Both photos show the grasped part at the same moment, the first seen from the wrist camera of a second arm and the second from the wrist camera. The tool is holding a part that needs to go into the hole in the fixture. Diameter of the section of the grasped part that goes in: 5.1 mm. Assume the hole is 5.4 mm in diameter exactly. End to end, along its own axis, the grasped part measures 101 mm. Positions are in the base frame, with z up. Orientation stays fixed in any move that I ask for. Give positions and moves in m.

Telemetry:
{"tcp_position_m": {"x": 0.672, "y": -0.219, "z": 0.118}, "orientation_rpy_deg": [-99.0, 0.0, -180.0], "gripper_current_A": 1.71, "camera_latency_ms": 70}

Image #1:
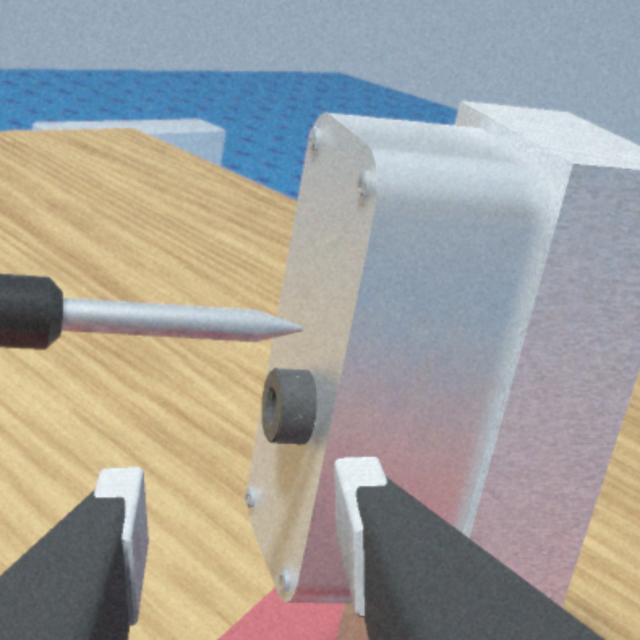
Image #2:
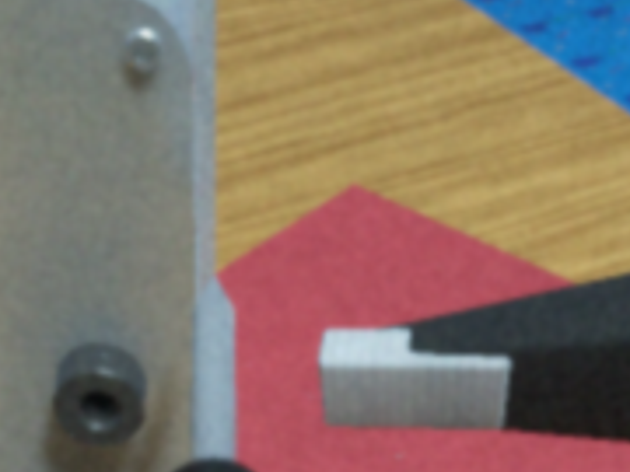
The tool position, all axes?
{"x": 0.672, "y": -0.219, "z": 0.118}
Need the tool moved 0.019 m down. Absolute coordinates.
{"x": 0.672, "y": -0.219, "z": 0.099}
